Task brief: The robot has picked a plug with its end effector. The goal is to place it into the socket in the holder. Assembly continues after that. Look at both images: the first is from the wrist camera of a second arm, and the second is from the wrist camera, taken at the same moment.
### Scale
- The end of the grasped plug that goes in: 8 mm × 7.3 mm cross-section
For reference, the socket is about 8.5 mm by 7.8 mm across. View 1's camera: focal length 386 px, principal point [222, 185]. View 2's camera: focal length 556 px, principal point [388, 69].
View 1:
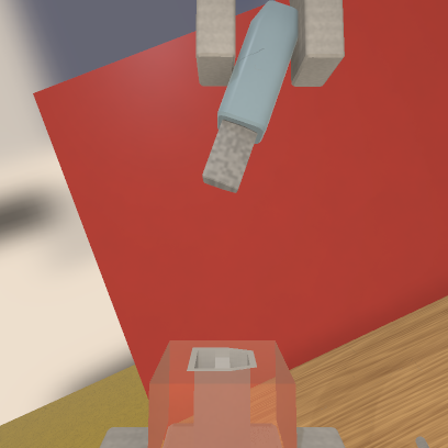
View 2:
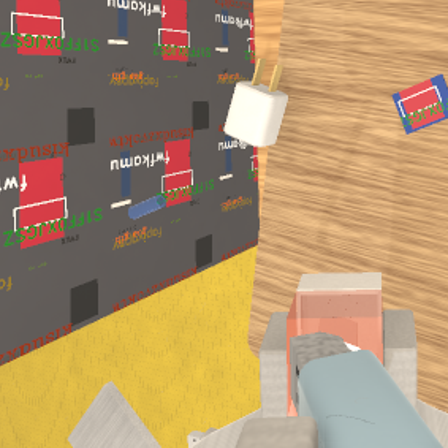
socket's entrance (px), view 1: [222, 358]
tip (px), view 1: [219, 185]
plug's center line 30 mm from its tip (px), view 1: [267, 52]
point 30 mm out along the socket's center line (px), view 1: [222, 160]
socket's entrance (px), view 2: [335, 367]
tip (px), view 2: [315, 360]
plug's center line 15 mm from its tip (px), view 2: [345, 420]
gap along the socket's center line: 27.8 mm
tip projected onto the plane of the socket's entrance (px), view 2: [331, 283]
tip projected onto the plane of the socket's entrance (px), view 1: [219, 330]
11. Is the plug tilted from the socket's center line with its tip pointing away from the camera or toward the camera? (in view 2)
away
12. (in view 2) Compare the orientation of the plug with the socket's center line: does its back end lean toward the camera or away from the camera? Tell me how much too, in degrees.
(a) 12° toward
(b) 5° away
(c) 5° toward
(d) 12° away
c
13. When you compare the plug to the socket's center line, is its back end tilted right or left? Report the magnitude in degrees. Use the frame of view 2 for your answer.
right, 19°
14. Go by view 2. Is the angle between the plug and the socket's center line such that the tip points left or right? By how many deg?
left, 19°
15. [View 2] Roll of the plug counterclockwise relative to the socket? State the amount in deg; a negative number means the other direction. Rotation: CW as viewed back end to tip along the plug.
1
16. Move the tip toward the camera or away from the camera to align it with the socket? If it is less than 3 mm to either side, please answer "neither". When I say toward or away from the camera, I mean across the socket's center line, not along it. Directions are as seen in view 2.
away
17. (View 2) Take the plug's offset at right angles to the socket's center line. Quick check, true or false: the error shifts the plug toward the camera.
True
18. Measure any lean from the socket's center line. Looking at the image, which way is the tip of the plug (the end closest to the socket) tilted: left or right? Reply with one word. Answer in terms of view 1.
left
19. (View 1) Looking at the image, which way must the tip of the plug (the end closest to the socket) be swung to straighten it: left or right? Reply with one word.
right
